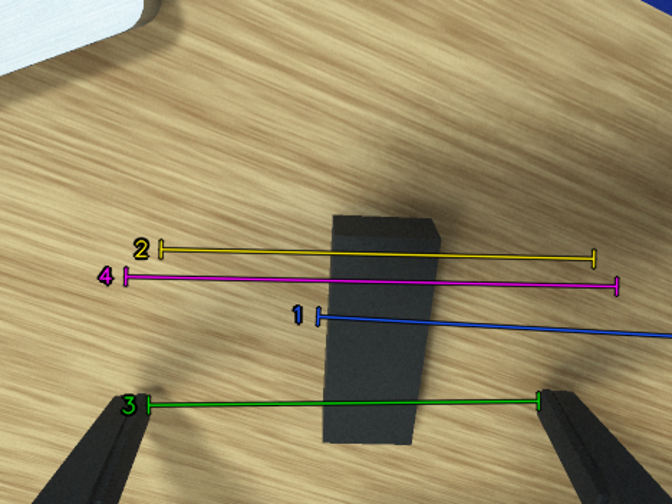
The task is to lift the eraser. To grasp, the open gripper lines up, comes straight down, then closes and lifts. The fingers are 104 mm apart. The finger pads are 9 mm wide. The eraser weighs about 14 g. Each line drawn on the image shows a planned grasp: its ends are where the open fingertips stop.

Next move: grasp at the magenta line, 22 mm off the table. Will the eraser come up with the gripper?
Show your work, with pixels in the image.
Open fingertips: (125, 276) and (616, 286)
Way in: clear.
Between the pads: nothing. They close 9 mm short of it.
Answer: No
